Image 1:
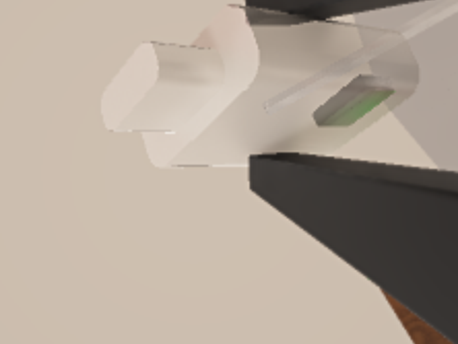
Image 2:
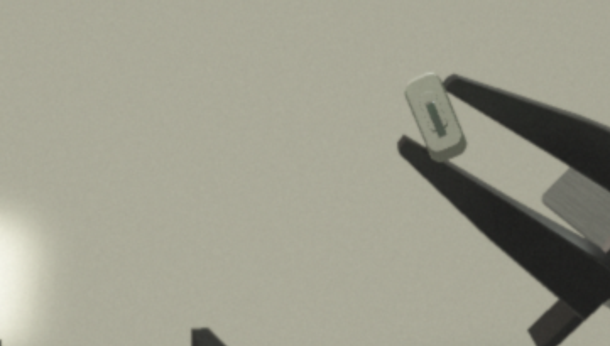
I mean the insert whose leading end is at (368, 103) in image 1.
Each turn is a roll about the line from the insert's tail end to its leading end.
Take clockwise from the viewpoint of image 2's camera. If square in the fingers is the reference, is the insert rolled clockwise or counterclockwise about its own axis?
clockwise
